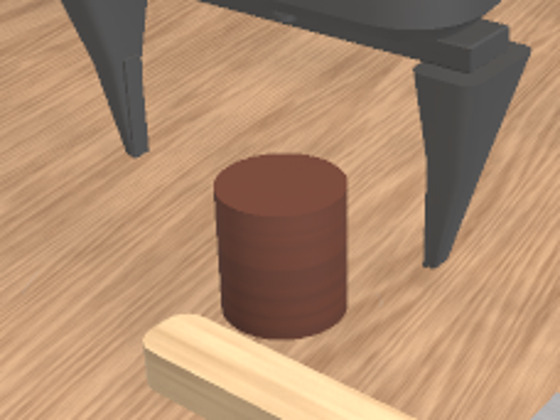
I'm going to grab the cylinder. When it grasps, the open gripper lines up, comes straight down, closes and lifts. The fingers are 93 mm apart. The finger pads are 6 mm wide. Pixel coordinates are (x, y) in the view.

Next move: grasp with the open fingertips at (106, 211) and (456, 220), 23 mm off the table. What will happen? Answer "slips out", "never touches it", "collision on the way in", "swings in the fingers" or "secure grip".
secure grip
